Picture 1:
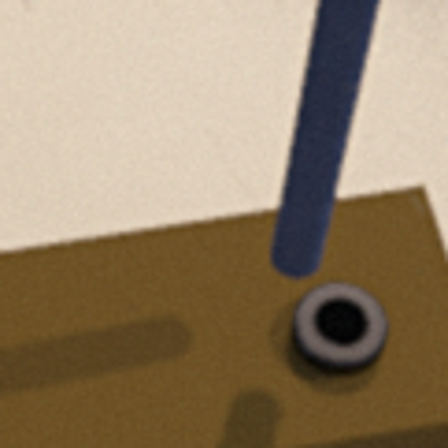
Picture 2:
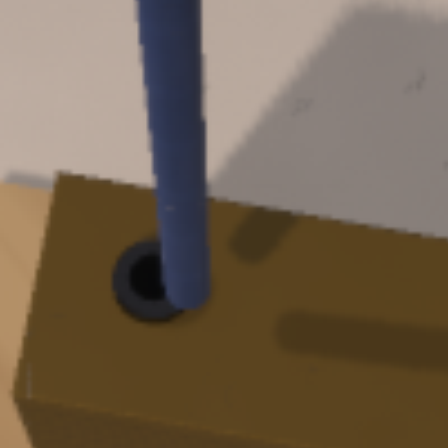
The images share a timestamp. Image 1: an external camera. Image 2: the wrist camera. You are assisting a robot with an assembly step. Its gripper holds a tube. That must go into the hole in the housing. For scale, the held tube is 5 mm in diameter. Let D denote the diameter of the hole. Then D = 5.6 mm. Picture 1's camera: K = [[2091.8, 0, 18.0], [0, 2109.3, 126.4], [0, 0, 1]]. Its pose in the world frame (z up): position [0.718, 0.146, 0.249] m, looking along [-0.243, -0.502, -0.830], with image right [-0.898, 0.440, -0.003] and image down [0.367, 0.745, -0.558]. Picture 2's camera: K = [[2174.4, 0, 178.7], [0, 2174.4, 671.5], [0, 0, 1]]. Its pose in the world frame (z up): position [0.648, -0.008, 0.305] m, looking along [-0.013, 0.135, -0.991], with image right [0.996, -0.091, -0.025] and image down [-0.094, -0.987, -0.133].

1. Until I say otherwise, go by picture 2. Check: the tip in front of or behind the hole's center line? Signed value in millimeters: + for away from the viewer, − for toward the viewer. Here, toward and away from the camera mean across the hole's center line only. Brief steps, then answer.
Picture 2: tip at [187, 288], hole at [153, 277]
Picture 1: tip at [295, 256], hole at [341, 321]
Let g be the gap along the axis, d the offset away from picture 2's camera, and s the offset to the right in picture 2
s ≈ 3.7 mm
In picture 2 it looks -1.6 mm out along the axis: 0.31 g + 0.95 d - 0.02 s = -1.6
In picture 1 it looks 4.9 mm out along the axis: 0.5 g - 0.63 d - 0.6 s = 4.9
Solving: g = 8.7 mm, d = -4.4 mm
Answer: -4.4
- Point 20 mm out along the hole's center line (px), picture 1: [368, 215]
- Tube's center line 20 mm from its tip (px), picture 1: [319, 141]
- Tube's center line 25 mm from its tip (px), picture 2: [182, 209]
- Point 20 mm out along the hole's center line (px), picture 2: [146, 217]
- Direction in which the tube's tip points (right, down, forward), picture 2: [0.03, 0.13, 0.99]
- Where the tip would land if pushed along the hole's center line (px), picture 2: [189, 311]
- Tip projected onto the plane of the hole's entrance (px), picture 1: [286, 301]
